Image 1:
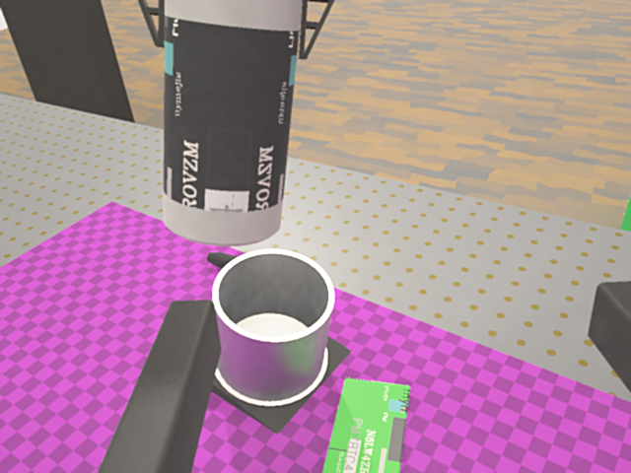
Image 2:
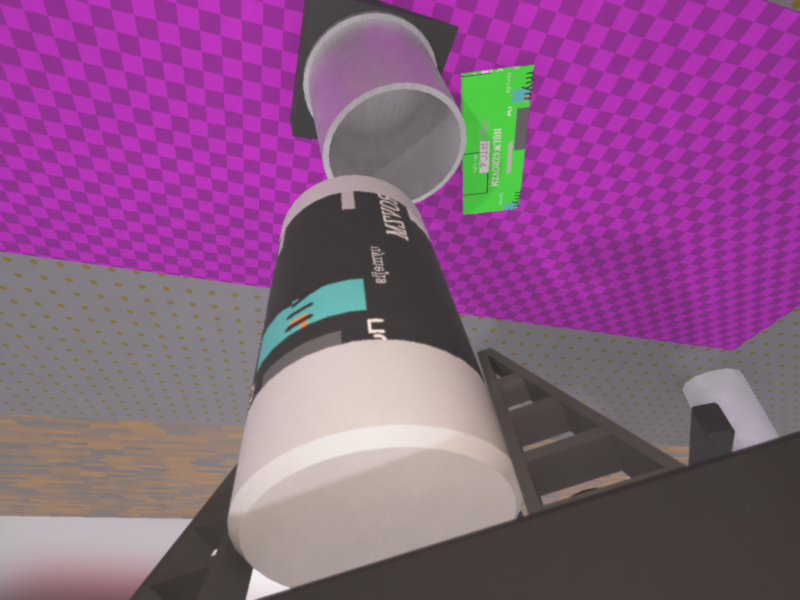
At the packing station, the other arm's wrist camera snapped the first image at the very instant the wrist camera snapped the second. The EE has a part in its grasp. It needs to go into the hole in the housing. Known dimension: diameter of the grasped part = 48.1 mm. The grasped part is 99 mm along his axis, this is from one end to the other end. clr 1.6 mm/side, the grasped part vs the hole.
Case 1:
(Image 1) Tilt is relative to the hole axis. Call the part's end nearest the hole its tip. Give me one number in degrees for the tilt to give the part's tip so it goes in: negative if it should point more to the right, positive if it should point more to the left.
-3.0°
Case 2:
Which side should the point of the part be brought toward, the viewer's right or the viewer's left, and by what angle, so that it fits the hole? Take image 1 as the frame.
The viewer's right, 3.0°
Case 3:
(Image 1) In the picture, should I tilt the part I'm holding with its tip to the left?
No
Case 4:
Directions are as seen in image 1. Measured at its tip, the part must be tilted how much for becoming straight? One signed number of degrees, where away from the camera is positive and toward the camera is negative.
+19.3°
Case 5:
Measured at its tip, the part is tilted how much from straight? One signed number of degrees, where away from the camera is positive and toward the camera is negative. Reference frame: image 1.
-19.3°
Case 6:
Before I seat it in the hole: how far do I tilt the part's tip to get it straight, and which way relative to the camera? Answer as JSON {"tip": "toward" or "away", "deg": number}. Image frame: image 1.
{"tip": "away", "deg": 19.3}
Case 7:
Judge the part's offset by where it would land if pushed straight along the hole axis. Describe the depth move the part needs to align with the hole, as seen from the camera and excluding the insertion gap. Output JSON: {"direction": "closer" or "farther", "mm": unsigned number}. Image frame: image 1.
{"direction": "closer", "mm": 4.8}
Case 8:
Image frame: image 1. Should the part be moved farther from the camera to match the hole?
No
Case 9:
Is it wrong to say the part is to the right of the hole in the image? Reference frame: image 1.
Yes
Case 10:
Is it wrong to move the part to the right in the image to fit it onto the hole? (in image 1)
No
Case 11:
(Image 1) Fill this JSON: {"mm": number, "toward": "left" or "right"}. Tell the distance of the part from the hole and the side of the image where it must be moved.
{"mm": 22.7, "toward": "right"}
